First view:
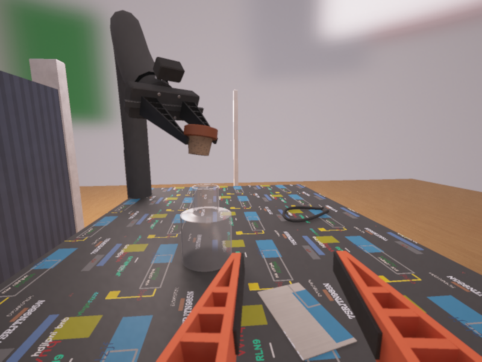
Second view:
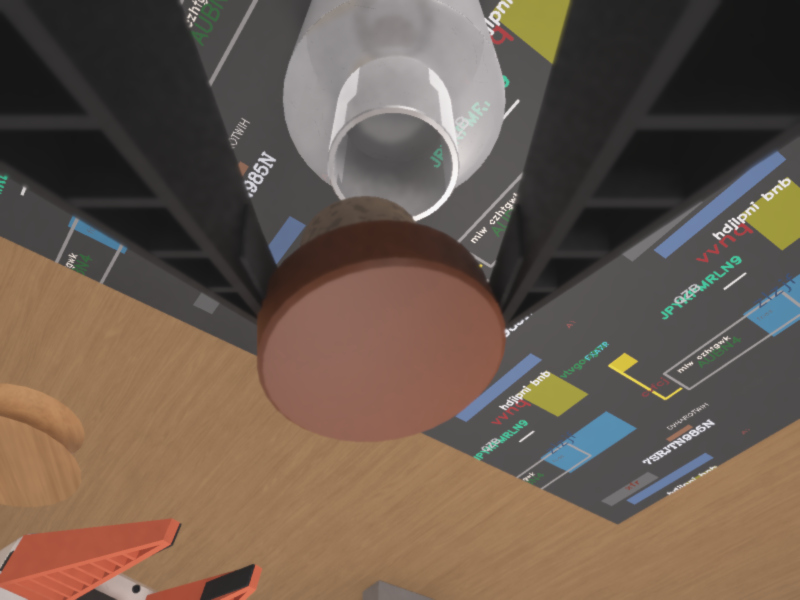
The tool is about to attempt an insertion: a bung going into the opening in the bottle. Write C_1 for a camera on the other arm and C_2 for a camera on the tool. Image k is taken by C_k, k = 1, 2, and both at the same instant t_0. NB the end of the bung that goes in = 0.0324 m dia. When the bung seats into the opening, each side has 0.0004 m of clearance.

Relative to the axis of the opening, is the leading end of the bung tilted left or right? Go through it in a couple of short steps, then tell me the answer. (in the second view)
Leading end at (361, 249)
30 mm back along its center line: (380, 340)
If it were straight, that would be at (354, 342)
The difference has a component of 26.1 px right
At about 5.33 px/mm, that's 26.1 / 5.33 = 4.9 mm
Its tail end leans asin(4.9 / 30) = 9° that way, so its leading end points left
Final answer: Left

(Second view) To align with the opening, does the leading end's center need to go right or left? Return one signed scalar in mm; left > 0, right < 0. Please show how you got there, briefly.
Leading end at (361, 249), opening at (393, 169)
Gap along the axis ≈ 43.9 mm
Pushed straight in, it lands at (368, 156)
Its miss has a component of 25.1 px left
Scale that way ≈ 3.62 px/mm
Offset = 25.1 / 3.62 = 6.9 mm
Final answer: -6.9

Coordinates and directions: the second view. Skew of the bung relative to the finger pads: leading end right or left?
Left

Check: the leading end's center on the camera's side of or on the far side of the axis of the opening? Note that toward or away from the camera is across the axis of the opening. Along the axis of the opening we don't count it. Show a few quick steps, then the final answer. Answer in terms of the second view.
The second view: leading end at (361, 249), opening at (393, 169)
The first view: leading end at (198, 154), opening at (205, 186)
Let g be the gap along the axis, d the offset away from the second view's camera, and s the offset to the right in the second view
s ≈ -6.9 mm
In the second view it looks 17.7 mm out along the axis: 0.48 g + 0.88 d + 0.03 s = 17.7
In the first view it looks 43.0 mm out along the axis: 0.98 g - 0.17 d + 0.1 s = 43.0
Solving: g = 44.0 mm, d = -3.6 mm
Final answer: Camera's side

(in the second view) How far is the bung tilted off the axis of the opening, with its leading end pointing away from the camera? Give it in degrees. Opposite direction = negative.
1

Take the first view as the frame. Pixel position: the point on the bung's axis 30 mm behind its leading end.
(200, 132)

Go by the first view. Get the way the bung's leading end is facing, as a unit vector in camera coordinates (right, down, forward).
[-0.11, 0.99, 0.05]

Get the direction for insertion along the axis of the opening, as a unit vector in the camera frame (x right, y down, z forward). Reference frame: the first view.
[0.01, 0.99, 0.16]

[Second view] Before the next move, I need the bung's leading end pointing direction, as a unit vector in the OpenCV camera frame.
[-0.16, -0.62, 0.76]

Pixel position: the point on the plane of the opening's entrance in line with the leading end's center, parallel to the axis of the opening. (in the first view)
(199, 186)

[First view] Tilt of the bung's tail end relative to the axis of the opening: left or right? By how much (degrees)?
Right, 8 degrees
